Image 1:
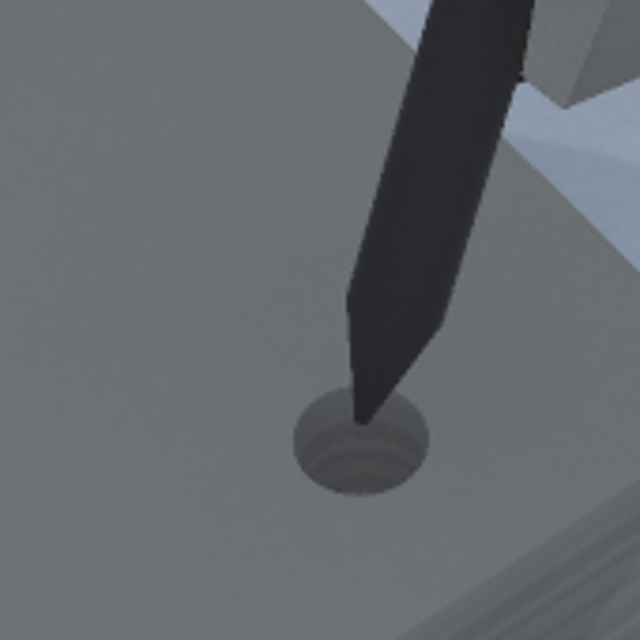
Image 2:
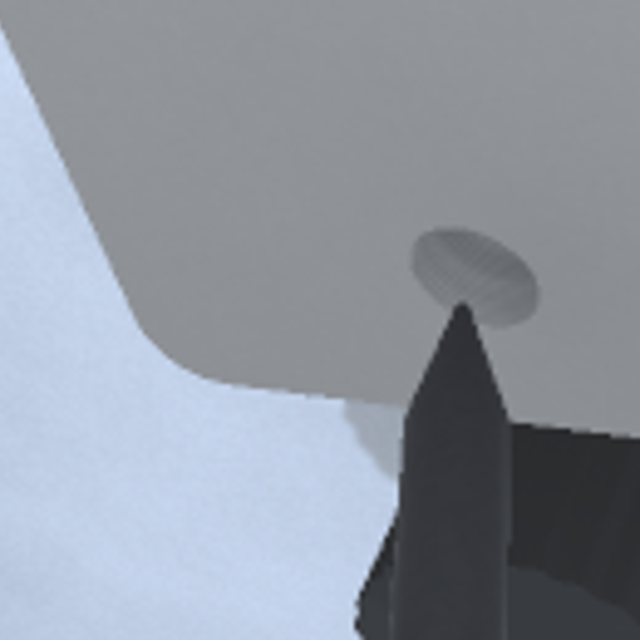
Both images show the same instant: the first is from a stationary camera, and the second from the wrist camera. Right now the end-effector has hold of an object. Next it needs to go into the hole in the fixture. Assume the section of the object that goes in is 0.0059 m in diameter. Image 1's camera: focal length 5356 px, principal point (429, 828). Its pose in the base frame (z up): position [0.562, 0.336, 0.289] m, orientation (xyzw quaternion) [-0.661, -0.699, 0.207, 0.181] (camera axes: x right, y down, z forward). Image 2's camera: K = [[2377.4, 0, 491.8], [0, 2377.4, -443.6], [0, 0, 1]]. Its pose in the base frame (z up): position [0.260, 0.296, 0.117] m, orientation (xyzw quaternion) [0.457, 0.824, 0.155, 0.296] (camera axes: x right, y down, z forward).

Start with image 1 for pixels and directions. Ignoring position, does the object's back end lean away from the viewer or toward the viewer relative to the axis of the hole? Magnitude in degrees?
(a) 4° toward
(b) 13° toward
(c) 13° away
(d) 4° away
c
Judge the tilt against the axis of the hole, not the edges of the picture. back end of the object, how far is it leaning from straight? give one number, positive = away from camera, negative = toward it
+13°
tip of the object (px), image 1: (361, 420)
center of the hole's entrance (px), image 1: (360, 440)
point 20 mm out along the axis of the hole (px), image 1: (349, 230)
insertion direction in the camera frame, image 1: [0.02, 0.53, 0.85]
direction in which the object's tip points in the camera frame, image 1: [-0.23, 0.70, 0.68]
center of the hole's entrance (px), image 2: (474, 277)
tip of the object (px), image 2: (462, 307)
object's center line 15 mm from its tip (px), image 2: (452, 518)
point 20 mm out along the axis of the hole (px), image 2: (339, 570)
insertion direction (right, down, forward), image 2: [0.35, -0.53, 0.78]
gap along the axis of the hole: 2.1 mm
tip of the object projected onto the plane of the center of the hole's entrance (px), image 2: (475, 279)
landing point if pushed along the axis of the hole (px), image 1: (362, 441)
